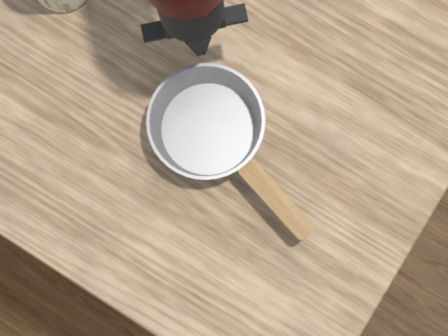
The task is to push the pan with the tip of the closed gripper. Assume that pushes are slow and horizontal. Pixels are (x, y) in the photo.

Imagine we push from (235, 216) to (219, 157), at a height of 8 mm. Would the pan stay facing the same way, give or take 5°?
Yes
